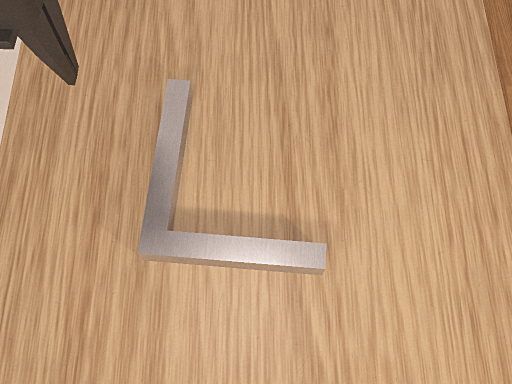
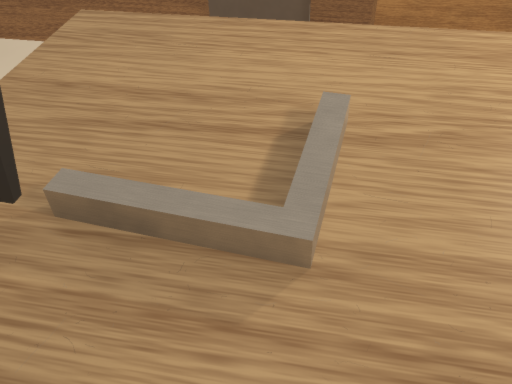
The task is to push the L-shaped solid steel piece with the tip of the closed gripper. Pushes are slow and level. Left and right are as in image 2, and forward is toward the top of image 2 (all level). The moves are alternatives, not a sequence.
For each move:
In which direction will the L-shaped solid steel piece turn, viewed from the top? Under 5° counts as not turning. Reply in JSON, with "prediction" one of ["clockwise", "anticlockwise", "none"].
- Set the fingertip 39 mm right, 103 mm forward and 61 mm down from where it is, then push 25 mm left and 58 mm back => {"prediction": "anticlockwise"}
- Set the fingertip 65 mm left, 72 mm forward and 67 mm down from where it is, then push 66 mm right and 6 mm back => {"prediction": "none"}
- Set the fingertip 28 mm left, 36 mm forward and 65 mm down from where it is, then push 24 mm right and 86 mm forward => {"prediction": "clockwise"}
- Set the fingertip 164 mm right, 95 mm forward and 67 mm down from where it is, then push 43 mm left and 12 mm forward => {"prediction": "anticlockwise"}
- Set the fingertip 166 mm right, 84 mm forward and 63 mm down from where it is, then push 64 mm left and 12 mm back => {"prediction": "none"}
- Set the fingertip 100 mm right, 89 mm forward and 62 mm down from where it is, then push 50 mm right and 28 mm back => {"prediction": "clockwise"}
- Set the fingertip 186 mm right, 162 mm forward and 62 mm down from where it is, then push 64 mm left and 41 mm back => {"prediction": "anticlockwise"}
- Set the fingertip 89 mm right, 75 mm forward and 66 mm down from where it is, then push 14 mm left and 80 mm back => {"prediction": "none"}
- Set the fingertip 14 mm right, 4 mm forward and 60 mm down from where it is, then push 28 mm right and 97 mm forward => {"prediction": "clockwise"}
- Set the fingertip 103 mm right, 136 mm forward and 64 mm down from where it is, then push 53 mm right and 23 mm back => {"prediction": "clockwise"}
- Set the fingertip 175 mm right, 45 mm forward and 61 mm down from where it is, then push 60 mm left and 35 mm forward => {"prediction": "anticlockwise"}
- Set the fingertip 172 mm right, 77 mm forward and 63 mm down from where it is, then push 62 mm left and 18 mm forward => {"prediction": "anticlockwise"}
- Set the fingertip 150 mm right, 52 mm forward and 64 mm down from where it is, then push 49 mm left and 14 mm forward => {"prediction": "none"}
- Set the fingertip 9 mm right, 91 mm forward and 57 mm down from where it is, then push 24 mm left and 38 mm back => {"prediction": "anticlockwise"}
